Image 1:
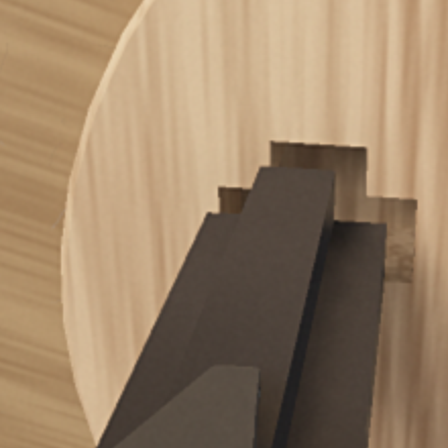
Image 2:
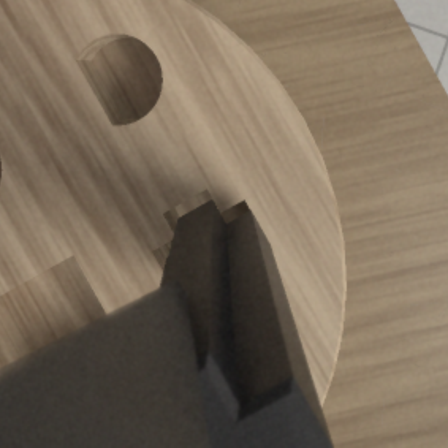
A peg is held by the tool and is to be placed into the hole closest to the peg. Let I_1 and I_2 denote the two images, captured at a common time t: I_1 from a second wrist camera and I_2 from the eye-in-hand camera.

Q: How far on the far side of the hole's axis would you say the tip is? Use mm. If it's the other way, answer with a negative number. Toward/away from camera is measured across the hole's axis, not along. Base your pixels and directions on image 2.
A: -1.1
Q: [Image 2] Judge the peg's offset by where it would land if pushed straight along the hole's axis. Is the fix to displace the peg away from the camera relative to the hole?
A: Yes
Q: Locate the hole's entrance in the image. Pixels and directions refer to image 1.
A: [317, 235]
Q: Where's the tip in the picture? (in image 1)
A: [298, 247]
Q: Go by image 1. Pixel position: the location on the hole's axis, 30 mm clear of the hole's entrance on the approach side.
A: [295, 330]
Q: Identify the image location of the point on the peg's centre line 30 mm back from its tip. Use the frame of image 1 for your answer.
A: [271, 346]
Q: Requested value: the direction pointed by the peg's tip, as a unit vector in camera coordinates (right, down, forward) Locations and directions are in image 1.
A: [0.00, -0.47, 0.88]
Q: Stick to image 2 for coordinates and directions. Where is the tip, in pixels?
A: [218, 249]
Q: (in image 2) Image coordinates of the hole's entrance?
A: [210, 247]
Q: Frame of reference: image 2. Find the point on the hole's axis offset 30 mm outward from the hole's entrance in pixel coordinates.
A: [209, 288]
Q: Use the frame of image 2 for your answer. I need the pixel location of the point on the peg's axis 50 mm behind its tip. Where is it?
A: [220, 334]
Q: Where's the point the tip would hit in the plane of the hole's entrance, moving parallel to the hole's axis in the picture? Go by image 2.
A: [218, 243]
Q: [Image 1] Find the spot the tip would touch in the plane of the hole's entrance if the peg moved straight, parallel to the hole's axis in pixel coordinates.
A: [301, 234]
